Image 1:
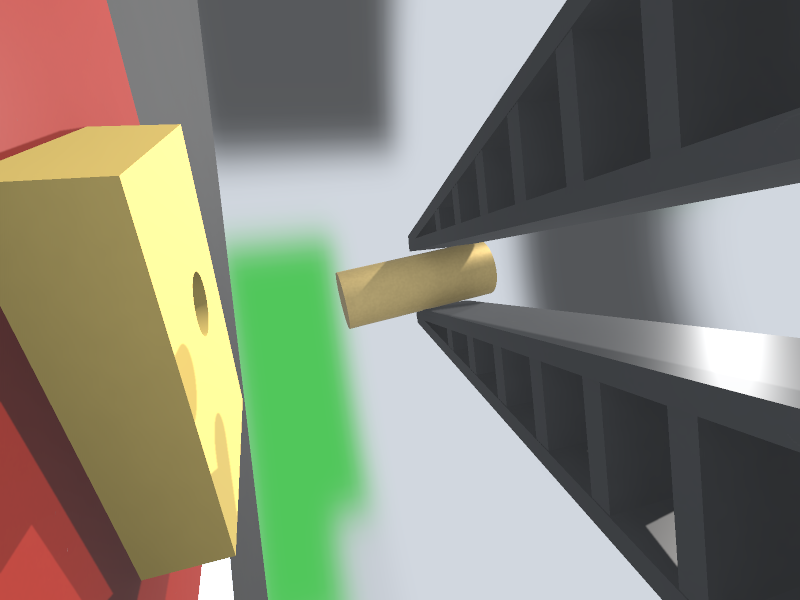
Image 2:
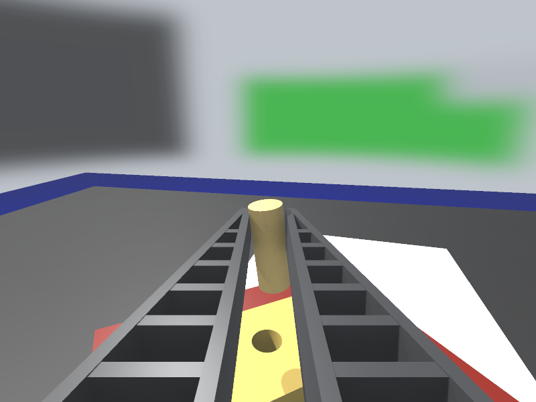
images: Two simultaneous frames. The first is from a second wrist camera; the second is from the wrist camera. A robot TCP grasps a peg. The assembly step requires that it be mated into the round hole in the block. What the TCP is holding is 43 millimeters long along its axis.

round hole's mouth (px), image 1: [201, 304]
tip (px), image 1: [342, 300]
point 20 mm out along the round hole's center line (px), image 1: [281, 294]
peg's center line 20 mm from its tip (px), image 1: [411, 284]
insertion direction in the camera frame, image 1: [-0.96, 0.13, -0.25]
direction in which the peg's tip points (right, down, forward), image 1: [-0.95, 0.23, -0.21]
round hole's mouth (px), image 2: [266, 340]
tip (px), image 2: [274, 283]
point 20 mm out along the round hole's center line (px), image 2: [266, 309]
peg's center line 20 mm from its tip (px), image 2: [270, 248]
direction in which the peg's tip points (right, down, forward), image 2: [0.11, 0.94, 0.32]
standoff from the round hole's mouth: 36.0 mm
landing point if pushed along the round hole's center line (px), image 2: [273, 341]
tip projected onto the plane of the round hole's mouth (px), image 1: [203, 319]

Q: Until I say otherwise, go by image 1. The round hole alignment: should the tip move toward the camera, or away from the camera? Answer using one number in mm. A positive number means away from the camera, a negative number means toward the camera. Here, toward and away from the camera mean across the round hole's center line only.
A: 0.3

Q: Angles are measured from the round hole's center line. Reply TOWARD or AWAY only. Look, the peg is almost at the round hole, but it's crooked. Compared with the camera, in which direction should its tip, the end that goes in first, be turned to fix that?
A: TOWARD

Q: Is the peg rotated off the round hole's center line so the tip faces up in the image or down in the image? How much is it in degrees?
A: 6 degrees down

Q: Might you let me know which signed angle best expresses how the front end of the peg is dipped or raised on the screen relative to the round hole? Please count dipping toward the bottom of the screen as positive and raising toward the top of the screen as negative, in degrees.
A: +6°
